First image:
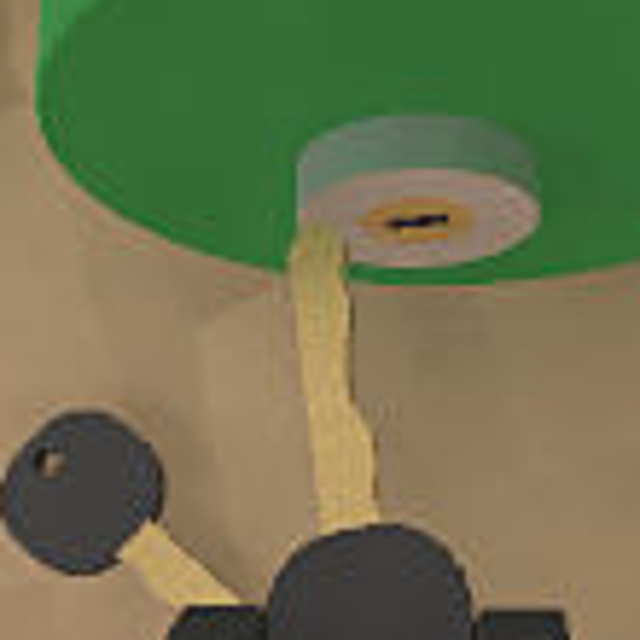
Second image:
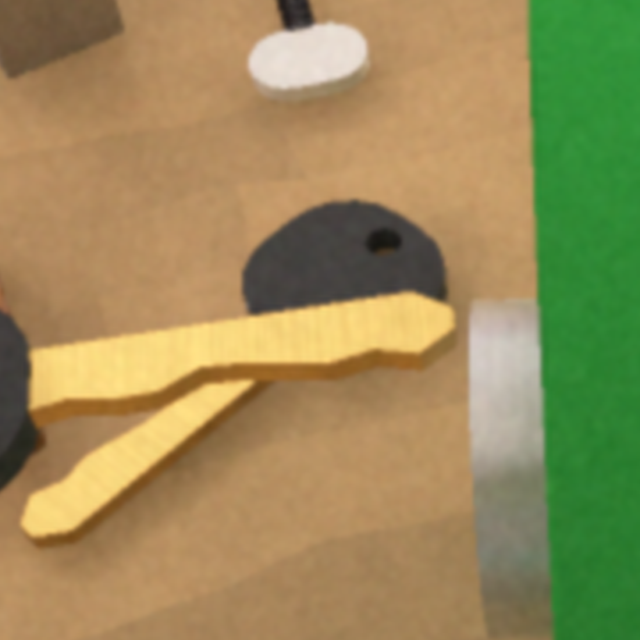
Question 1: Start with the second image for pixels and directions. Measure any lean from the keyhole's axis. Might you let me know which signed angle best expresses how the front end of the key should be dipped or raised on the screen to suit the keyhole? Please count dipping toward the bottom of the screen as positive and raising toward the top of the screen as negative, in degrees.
+6°
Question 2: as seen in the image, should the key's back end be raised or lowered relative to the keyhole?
it should be raised.
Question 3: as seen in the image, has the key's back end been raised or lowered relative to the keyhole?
it's been lowered.
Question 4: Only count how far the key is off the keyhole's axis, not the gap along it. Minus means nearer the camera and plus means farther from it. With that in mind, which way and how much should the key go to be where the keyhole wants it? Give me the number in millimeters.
-1.7 mm
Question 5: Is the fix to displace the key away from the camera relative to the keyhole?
No
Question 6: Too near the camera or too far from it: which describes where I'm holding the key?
Too far from it.
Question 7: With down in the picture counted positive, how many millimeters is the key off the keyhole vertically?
-11.5 mm
